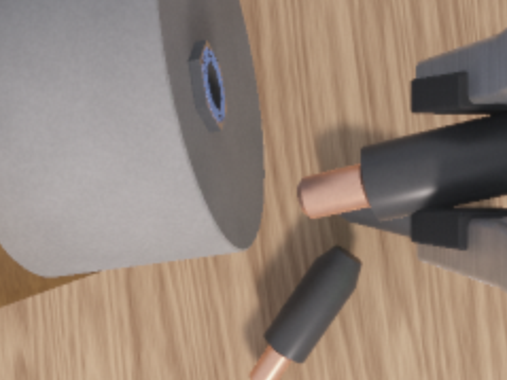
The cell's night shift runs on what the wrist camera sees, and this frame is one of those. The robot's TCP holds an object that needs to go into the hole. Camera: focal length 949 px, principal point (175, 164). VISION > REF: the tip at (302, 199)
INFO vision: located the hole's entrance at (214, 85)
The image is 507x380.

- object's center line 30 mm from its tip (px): (458, 164)
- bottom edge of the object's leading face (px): (305, 213)
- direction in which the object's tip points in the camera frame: [-0.89, 0.22, 0.40]
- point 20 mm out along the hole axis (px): (320, 65)
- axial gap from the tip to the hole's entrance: 11.0 mm
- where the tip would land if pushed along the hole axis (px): (247, 207)
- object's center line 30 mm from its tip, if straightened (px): (462, 175)
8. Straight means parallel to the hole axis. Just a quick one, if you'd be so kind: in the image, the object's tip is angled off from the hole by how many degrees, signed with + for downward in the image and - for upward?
+4°
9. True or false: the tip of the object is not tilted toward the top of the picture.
True
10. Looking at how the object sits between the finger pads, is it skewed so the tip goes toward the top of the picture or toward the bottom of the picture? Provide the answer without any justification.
down
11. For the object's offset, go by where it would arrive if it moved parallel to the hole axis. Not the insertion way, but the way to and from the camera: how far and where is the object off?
10.5 mm too far from the camera
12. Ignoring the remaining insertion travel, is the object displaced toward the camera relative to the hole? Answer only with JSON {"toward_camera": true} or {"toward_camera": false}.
{"toward_camera": false}
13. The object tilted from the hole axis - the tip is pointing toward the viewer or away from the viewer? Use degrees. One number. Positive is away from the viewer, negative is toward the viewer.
7
